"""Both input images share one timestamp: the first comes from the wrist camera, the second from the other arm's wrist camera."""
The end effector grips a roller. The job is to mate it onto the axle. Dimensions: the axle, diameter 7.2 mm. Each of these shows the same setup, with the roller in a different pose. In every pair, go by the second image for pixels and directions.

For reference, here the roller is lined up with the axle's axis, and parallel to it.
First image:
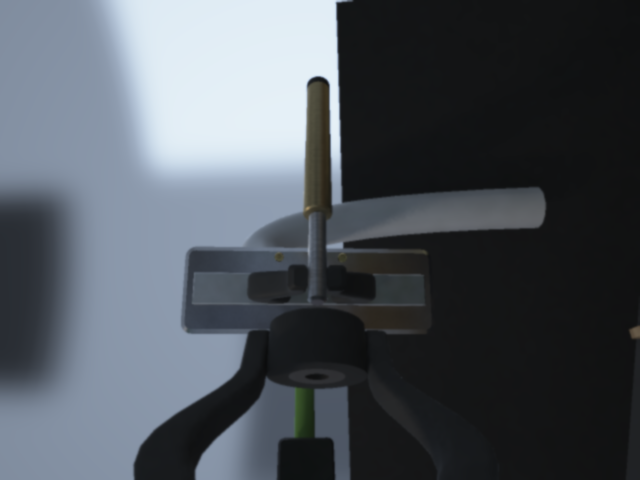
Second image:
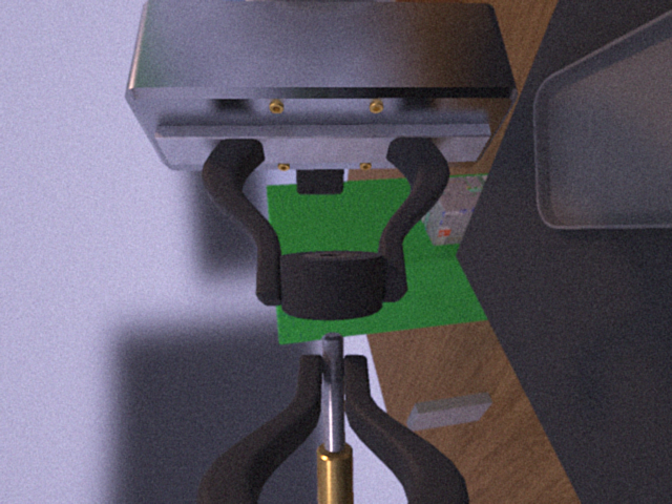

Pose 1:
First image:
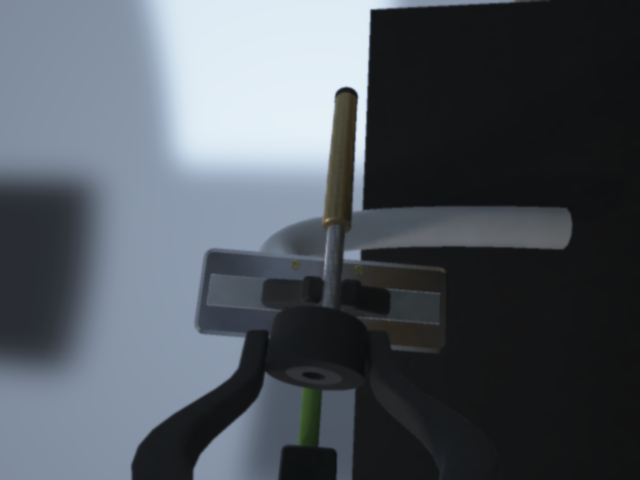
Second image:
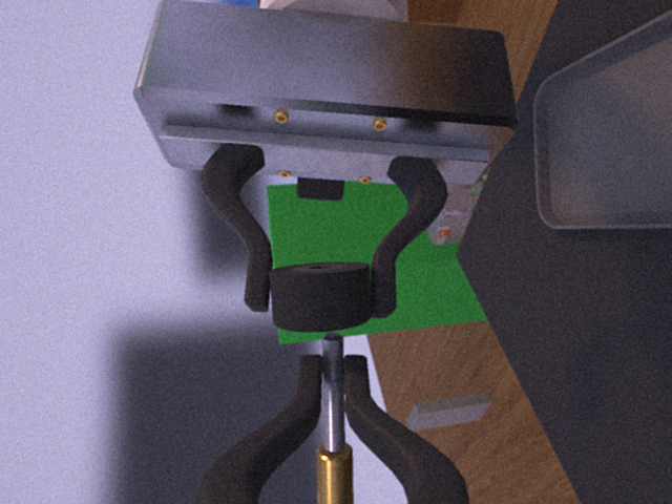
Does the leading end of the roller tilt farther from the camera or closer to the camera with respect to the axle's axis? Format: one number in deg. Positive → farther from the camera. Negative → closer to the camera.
-1
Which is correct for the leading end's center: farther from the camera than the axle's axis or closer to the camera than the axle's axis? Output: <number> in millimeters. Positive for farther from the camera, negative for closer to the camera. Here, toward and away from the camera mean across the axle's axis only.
1.9
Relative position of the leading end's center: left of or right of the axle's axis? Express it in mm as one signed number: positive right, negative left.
-3.1
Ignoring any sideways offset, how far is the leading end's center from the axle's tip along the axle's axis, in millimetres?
4.6 mm
